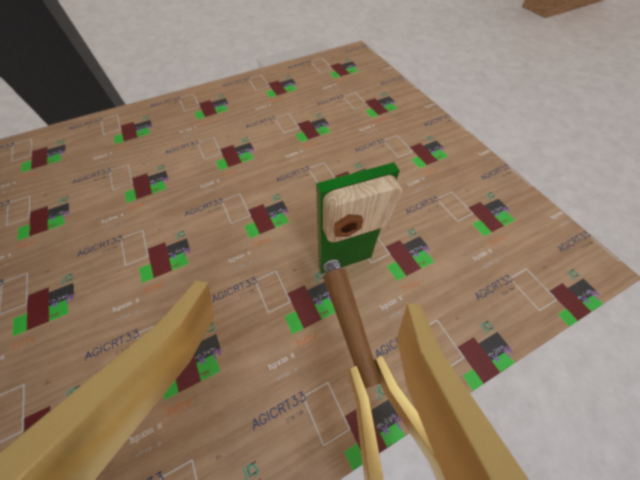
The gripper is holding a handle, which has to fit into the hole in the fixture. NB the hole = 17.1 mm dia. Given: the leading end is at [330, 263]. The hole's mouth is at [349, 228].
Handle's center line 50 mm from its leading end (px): [347, 313]
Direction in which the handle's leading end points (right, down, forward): [-0.27, -0.83, 0.48]
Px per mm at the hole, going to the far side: 0.5
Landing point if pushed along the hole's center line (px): [323, 245]
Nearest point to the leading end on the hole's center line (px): [358, 246]
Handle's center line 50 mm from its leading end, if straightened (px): [350, 312]

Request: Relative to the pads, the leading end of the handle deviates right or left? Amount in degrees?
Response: Right, 3°

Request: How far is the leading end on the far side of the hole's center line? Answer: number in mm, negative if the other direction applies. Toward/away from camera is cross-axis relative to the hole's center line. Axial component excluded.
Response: +11.5

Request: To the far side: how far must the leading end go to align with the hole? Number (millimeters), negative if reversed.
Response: -11.5

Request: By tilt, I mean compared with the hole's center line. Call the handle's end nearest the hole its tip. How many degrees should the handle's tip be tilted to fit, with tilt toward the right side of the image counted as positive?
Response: -3°
